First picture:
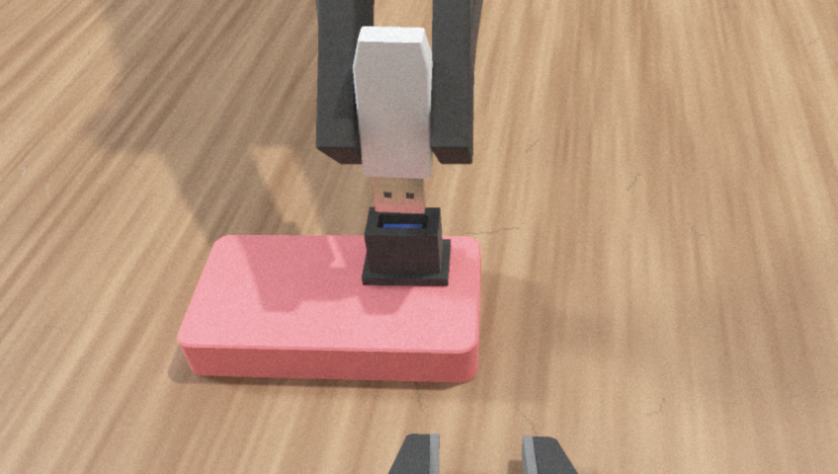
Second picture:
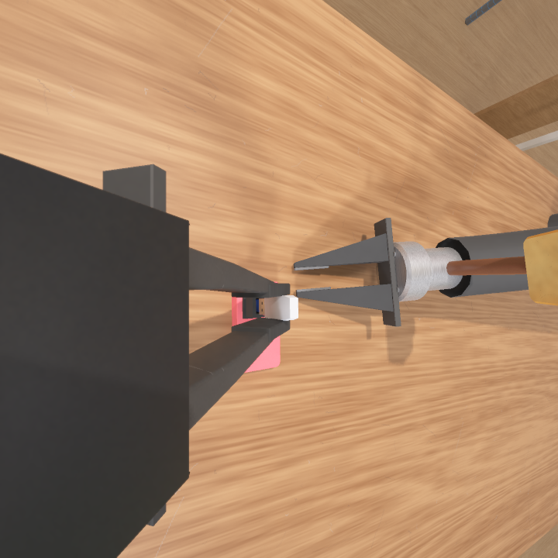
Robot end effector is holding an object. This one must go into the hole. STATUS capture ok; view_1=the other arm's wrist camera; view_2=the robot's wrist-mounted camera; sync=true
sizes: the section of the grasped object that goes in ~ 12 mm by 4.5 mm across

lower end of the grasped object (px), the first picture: (400, 207)
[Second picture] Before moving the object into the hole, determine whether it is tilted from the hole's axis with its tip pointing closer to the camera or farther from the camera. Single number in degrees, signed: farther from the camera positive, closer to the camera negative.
0.7
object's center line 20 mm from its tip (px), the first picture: (397, 140)
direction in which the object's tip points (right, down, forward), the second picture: [-0.50, 0.05, 0.87]
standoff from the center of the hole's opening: 4.6 mm
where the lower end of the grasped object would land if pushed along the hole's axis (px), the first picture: (402, 221)
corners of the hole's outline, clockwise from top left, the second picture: (255, 297), (261, 297), (261, 313), (256, 314)
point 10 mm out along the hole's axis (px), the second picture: (264, 306)
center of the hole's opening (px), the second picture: (258, 305)
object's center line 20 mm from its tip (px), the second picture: (274, 307)
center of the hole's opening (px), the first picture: (402, 221)
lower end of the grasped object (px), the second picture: (261, 306)
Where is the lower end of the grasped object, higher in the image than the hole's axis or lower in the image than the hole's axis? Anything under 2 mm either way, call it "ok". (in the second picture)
ok
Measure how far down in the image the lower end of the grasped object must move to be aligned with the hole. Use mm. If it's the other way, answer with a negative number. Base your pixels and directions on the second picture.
0.0
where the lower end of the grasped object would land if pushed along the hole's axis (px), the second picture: (258, 305)
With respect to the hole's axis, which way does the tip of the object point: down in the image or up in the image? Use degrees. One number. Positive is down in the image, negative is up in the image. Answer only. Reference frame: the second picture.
2.7
